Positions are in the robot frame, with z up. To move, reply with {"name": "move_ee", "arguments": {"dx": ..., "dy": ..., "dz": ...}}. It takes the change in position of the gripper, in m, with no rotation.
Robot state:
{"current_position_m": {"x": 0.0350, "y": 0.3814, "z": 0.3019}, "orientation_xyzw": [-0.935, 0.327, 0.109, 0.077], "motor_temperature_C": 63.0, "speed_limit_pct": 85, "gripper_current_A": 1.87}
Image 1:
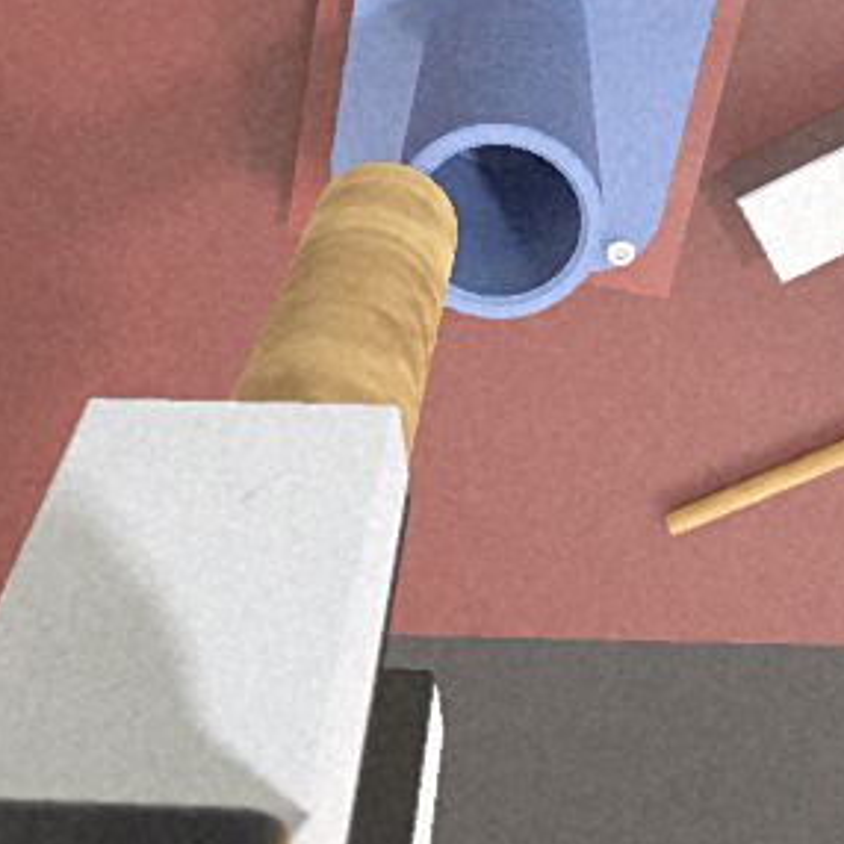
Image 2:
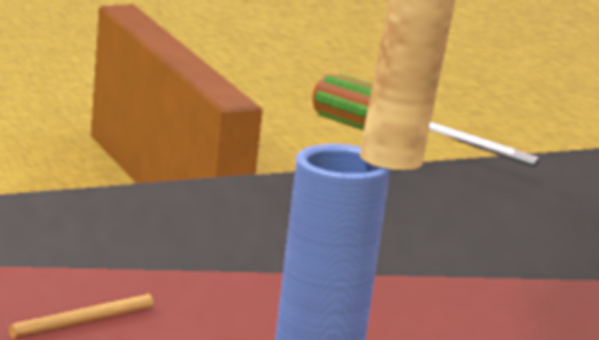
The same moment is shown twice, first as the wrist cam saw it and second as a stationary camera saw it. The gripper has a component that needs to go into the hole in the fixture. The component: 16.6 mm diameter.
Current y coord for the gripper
0.3814 m
